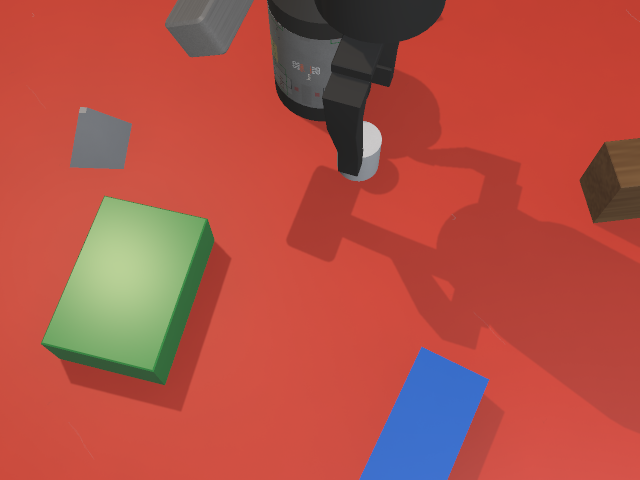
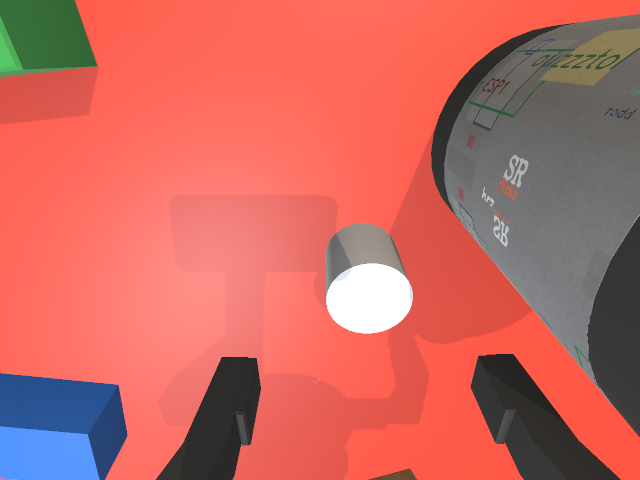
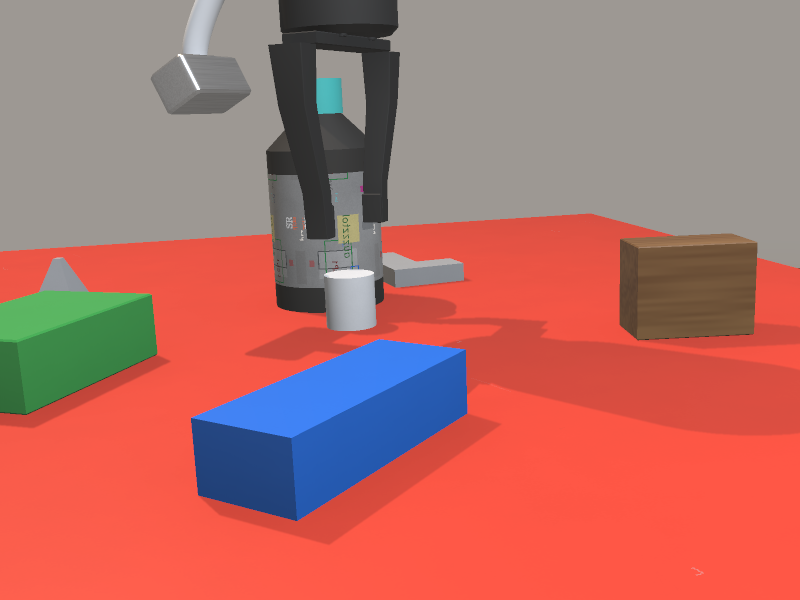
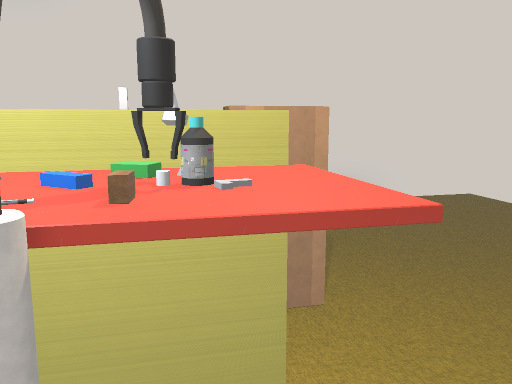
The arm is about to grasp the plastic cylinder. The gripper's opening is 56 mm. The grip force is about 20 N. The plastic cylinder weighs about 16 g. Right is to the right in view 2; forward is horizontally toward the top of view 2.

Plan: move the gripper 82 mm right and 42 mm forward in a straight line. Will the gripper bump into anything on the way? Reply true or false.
true
